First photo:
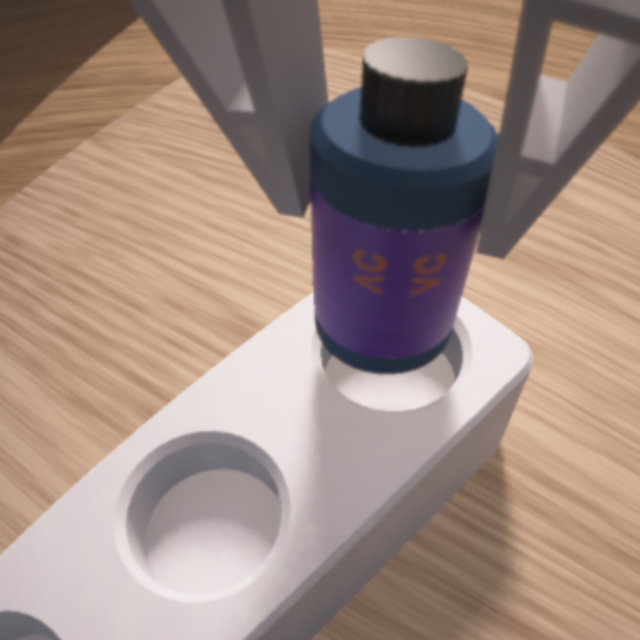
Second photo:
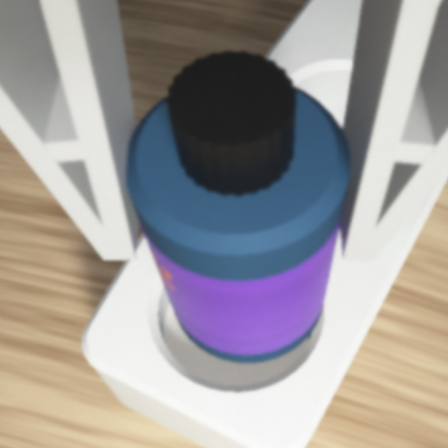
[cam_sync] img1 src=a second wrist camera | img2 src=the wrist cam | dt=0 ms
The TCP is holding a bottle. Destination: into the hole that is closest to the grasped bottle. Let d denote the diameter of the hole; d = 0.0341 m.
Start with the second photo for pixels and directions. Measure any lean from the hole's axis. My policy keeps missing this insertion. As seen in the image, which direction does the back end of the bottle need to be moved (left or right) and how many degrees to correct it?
Right, 2.5 degrees
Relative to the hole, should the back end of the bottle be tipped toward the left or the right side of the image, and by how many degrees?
Toward the right side, 2.5 degrees
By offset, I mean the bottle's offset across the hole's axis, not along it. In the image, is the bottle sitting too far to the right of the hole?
Yes
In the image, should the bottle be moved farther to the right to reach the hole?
No
